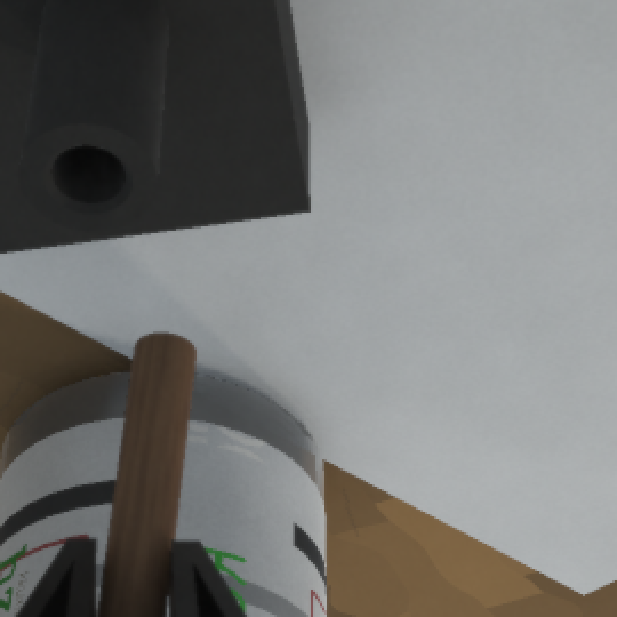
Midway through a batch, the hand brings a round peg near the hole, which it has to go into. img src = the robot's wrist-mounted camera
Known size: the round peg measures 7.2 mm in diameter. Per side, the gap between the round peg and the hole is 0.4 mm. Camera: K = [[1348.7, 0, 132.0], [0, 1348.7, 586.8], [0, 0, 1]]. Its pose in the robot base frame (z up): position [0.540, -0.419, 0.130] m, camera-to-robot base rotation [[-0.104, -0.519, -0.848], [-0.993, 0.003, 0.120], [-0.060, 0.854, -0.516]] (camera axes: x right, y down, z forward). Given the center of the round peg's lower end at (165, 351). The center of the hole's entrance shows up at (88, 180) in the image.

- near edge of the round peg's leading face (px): (167, 332)
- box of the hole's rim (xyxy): [51, 150, 125, 208]
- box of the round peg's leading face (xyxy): [134, 332, 196, 369]
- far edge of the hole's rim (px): (86, 208)
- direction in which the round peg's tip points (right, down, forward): [0.12, -0.90, 0.41]
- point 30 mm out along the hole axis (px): (64, 397)
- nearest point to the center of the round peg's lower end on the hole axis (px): (81, 238)
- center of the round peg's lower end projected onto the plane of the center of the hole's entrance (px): (169, 294)
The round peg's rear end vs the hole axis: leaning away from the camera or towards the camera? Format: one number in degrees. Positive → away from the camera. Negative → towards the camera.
7
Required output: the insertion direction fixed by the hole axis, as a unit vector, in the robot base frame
[0.00, 0.00, -1.00]
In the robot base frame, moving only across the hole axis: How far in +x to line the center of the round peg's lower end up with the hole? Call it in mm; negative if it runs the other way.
18
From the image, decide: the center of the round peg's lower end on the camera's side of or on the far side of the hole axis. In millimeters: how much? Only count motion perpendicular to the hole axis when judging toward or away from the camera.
16 mm to the far side
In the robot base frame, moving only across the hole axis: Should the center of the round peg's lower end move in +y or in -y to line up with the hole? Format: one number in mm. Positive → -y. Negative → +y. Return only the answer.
-7
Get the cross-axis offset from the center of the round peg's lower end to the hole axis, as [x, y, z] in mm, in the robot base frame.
[17.8, 7.3, 0.0]
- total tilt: 7°
